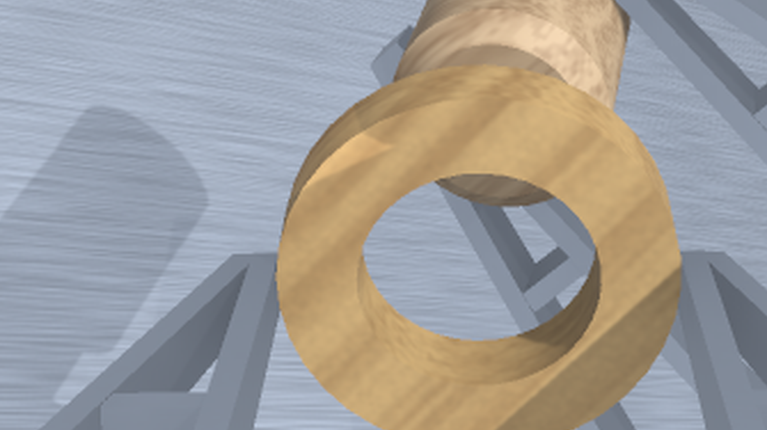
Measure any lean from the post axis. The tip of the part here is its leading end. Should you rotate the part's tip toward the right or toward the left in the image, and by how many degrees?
Toward the right, 8°

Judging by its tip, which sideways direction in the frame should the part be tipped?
Right

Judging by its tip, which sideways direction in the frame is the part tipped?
Left

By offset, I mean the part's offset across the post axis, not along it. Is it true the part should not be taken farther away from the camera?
Yes

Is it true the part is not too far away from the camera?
No

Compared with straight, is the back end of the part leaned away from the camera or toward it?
Toward the camera

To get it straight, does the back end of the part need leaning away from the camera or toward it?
Away from the camera

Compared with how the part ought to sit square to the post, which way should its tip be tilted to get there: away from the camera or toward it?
Toward it
